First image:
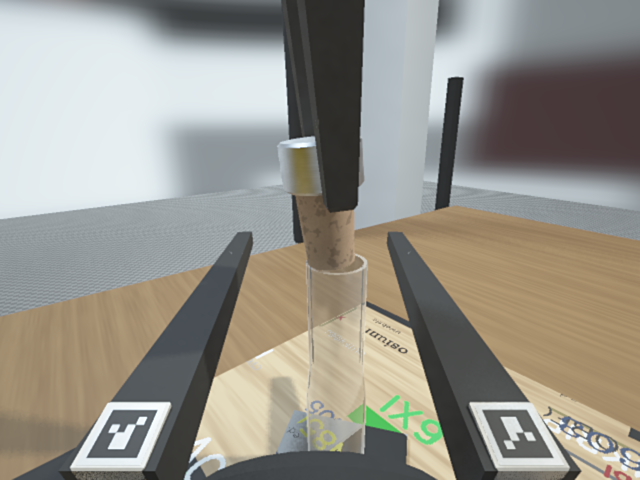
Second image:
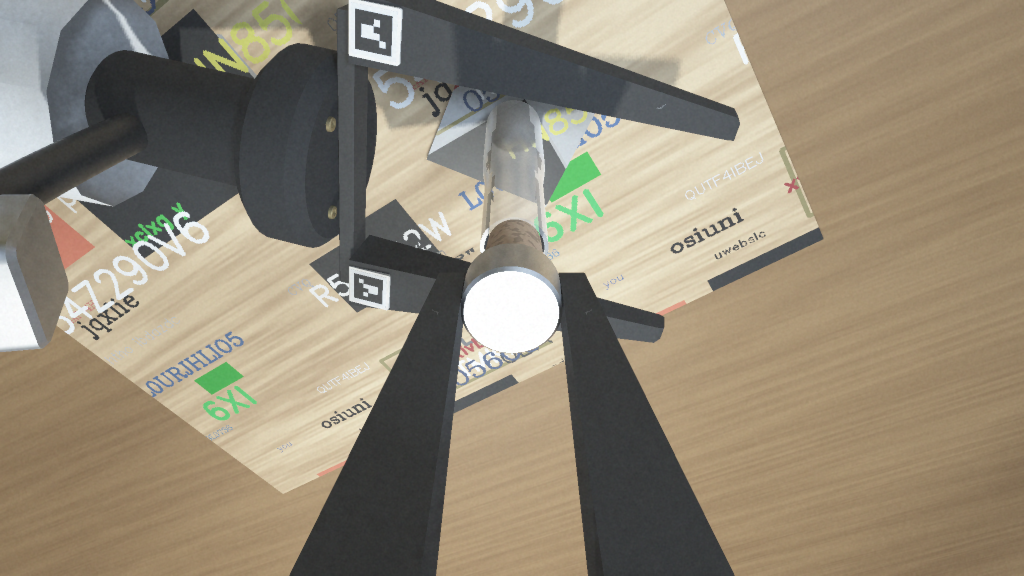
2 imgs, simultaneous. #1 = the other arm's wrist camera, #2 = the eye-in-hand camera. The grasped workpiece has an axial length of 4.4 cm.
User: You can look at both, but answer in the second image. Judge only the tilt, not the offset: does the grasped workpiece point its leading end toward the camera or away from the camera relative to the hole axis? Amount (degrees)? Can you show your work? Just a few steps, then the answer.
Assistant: Leading end at x=514, y=243
30 mm back along its center line: x=512, y=288
If it were straight, that would be at x=514, y=296
The difference has a component of 7.9 px toward the camera
At about 2.81 px/mm, that's 7.9 / 2.81 = 2.8 mm
Its back end leans asin(2.8 / 30) = 5° that way, so its leading end points away from the camera
Answer: 5° away
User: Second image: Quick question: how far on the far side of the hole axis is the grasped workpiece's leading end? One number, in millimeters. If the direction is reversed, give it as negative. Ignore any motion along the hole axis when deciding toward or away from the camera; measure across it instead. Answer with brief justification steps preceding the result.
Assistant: The second image: leading end at x=514, y=243, hole at x=514, y=247
The first image: leading end at x=331, y=259, hole at x=336, y=262
Let g be the gap along the axis, d the offset away from the second image's camera, and s the offset to the right in the second image
s ≈ 0.1 mm
In the second image it looks -1.3 mm out along the axis: 0.52 g + 0.86 d = -1.3
In the first image it looks 0.8 mm out along the axis: 0.92 g + 0.08 d + 0.37 s = 0.8
Solving: g = 1.0 mm, d = -2.1 mm
Answer: -2.1
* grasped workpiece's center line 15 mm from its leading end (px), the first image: x=327, y=221
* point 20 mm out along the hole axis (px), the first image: x=336, y=209
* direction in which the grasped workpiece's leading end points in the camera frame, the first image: [0.10, 0.93, 0.36]
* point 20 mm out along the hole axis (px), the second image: x=514, y=281
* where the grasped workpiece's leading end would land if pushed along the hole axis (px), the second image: x=514, y=242
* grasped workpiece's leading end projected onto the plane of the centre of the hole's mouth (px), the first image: x=331, y=262
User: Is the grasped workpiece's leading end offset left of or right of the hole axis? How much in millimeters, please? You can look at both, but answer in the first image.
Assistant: 2.1 mm left
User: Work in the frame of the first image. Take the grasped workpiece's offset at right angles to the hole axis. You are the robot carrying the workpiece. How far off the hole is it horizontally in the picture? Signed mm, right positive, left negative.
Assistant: -2.1 mm
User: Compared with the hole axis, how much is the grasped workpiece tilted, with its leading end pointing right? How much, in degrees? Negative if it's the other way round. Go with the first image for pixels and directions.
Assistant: 5
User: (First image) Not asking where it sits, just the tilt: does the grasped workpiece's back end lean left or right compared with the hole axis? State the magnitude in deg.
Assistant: 5° left
